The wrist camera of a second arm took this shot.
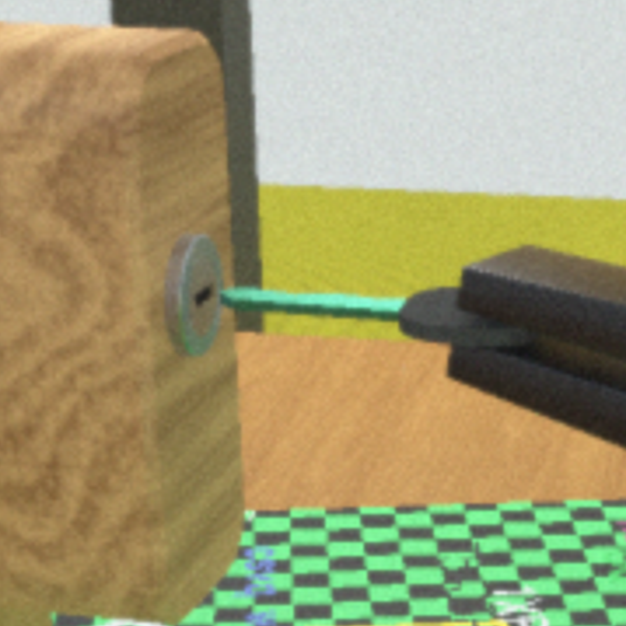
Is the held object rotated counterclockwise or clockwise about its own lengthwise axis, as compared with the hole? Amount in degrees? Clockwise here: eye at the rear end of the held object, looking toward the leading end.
Unclear from this view: probably between 14° clockwise and 24° counterclockwise. A closer look or another angle would help.
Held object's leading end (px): (222, 296)
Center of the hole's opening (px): (202, 296)
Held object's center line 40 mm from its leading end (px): (462, 314)
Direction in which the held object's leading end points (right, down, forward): [-0.98, -0.10, 0.19]
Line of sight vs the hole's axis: 70°
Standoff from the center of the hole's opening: 3.2 mm
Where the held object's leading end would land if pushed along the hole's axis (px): (203, 295)
